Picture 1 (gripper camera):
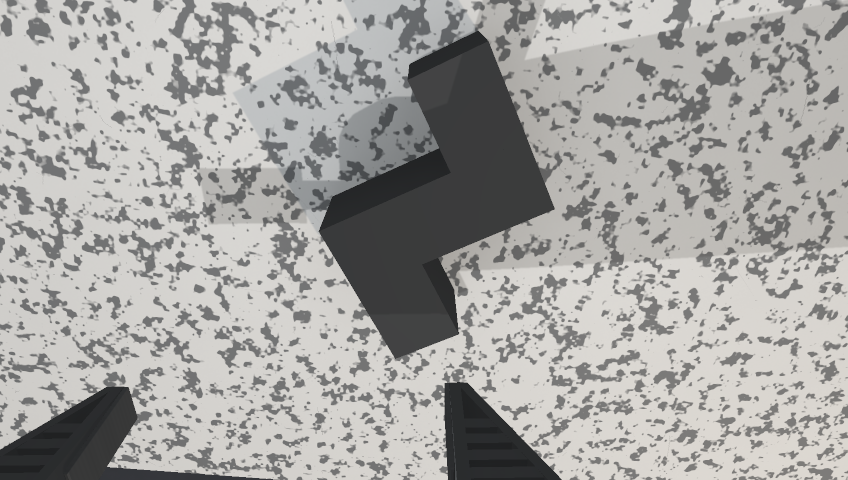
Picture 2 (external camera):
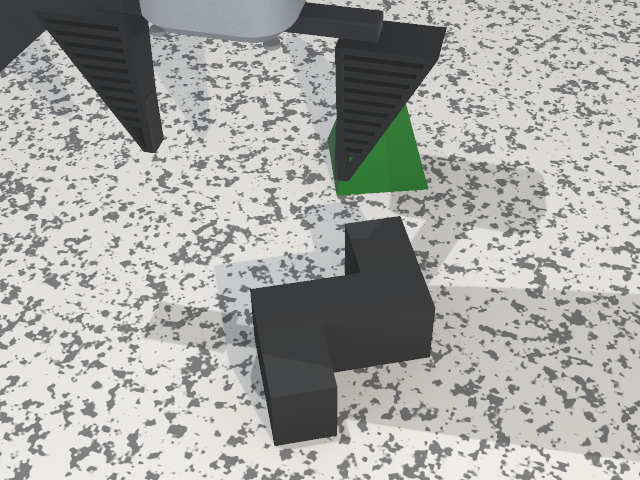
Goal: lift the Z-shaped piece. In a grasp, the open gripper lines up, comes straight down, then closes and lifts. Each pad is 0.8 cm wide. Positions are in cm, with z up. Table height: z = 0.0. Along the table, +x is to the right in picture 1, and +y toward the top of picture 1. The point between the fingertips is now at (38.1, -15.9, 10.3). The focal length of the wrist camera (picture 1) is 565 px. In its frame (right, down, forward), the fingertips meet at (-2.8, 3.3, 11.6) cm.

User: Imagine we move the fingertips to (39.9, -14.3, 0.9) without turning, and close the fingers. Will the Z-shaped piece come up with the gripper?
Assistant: No

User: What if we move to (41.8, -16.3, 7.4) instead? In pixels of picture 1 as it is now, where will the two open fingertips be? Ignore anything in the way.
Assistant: (335, 334) and (584, 331)
